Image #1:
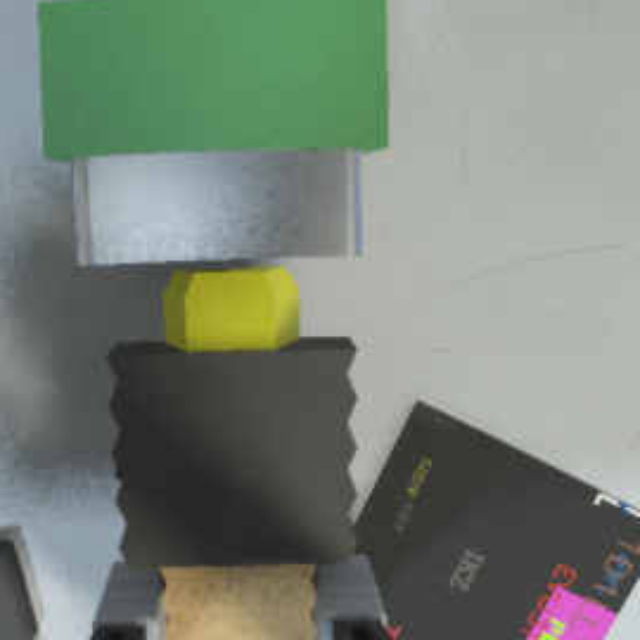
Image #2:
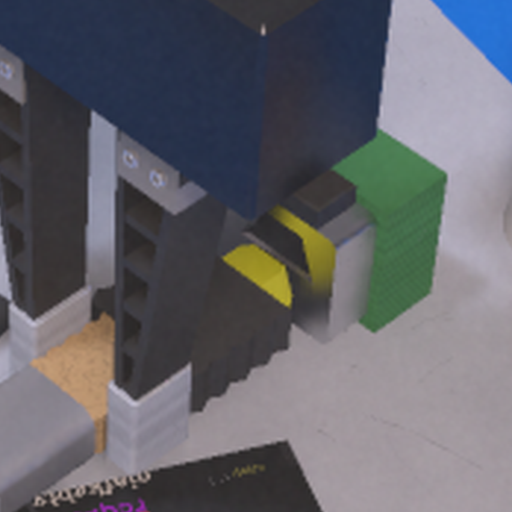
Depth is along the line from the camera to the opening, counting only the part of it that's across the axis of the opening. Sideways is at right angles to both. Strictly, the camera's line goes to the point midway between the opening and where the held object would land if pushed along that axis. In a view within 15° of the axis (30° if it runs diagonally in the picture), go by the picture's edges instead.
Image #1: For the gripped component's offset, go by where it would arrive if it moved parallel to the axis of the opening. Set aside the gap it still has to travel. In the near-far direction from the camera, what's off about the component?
It's too far from the camera.
